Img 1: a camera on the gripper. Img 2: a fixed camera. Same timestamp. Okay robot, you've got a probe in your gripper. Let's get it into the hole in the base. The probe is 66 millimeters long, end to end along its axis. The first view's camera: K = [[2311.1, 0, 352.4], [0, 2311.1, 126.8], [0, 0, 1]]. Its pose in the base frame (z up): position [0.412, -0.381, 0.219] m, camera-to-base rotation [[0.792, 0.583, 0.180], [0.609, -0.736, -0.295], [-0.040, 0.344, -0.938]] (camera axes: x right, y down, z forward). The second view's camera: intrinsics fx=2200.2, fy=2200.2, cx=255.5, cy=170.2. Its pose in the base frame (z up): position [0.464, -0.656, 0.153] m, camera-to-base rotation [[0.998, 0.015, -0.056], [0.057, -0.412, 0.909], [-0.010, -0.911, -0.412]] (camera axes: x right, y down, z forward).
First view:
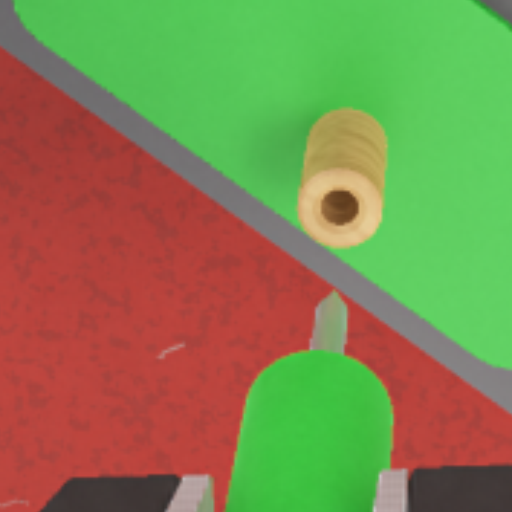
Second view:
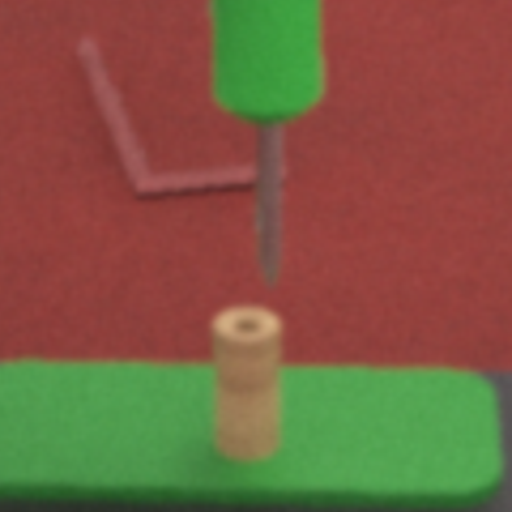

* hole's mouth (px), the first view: (339, 210)
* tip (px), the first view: (334, 293)
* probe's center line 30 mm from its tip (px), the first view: (312, 467)
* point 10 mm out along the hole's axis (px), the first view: (333, 257)
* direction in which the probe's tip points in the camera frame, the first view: [0.04, -0.34, 0.94]
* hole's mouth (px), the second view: (246, 322)
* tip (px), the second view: (270, 289)
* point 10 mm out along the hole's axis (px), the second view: (245, 240)
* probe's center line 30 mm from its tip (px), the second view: (266, 24)
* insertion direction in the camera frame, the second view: [0.01, 0.91, 0.41]
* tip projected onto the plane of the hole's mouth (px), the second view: (270, 340)
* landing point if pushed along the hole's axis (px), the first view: (337, 263)
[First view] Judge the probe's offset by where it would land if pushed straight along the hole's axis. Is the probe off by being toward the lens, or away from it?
Away from the lens, 4.9 mm.
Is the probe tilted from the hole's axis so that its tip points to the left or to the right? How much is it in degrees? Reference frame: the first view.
right, 0.3°
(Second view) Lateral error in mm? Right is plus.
2.6 mm
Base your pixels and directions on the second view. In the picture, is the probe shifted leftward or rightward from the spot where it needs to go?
It's shifted rightward.
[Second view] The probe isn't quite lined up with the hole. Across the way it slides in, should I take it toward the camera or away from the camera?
away
